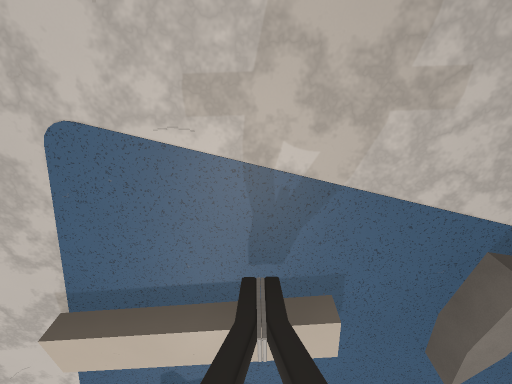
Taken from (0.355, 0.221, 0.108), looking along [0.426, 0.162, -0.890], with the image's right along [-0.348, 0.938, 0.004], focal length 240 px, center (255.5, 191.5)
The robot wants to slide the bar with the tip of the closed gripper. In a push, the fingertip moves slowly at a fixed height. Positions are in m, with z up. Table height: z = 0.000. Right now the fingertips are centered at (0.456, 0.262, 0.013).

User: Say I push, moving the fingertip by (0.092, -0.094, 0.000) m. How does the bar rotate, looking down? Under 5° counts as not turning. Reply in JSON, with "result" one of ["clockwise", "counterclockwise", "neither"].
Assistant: {"result": "counterclockwise"}

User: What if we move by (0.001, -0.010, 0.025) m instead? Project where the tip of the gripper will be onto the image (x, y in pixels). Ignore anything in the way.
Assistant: (240, 328)
